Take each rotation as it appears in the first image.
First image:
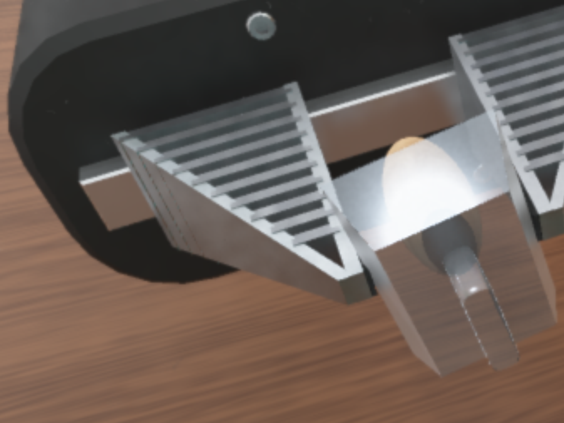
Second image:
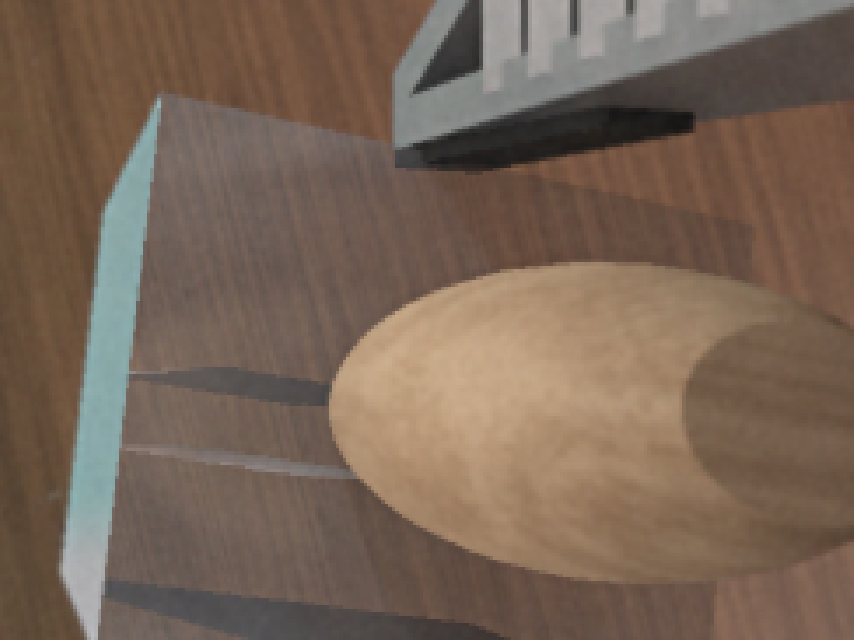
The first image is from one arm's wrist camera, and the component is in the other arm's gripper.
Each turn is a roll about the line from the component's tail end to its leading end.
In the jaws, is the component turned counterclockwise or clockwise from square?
Counterclockwise
